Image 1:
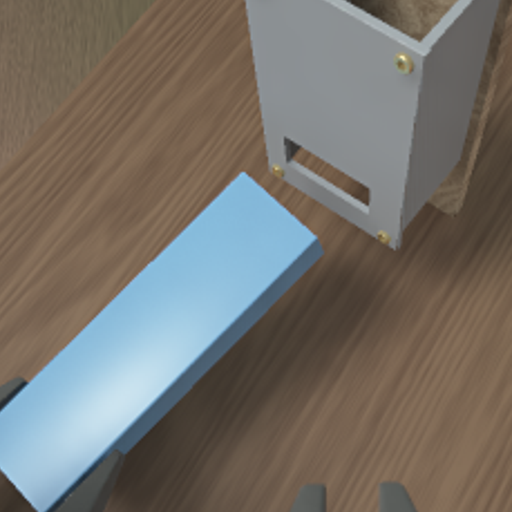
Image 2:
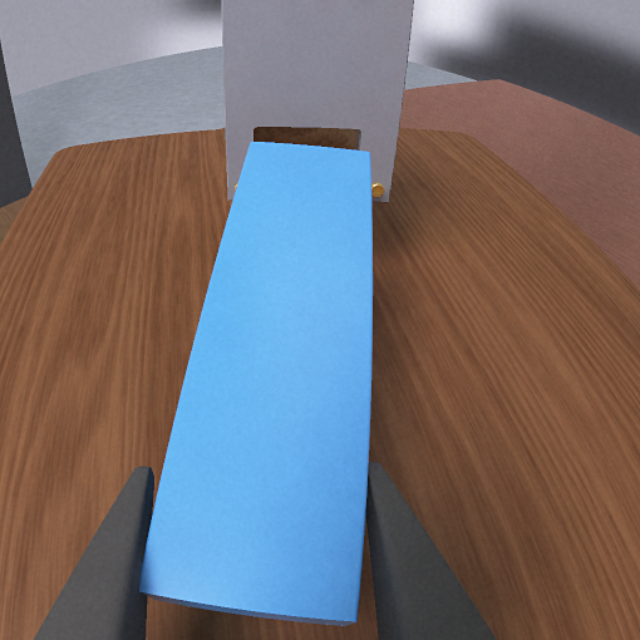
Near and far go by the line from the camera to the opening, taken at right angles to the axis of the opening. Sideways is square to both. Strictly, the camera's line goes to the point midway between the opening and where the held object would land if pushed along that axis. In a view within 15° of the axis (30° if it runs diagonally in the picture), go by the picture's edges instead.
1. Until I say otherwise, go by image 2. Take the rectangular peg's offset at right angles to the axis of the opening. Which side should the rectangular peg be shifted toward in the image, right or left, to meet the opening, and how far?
Right, 0.9 mm

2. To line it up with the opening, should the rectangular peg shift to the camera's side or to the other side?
the other side

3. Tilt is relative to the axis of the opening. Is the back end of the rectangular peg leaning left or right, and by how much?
Left, 12.3°

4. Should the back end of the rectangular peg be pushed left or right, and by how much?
Right, 12.3°

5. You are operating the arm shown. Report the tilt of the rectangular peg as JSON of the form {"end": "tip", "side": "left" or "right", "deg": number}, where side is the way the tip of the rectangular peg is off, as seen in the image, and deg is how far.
{"end": "tip", "side": "right", "deg": 12.3}

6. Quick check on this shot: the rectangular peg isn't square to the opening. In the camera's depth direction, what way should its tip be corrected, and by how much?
Away from the camera, 9.4°

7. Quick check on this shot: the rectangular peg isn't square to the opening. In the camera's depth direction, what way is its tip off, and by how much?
Toward the camera, 9.4°

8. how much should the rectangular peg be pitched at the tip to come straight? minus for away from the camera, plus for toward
-9.4°
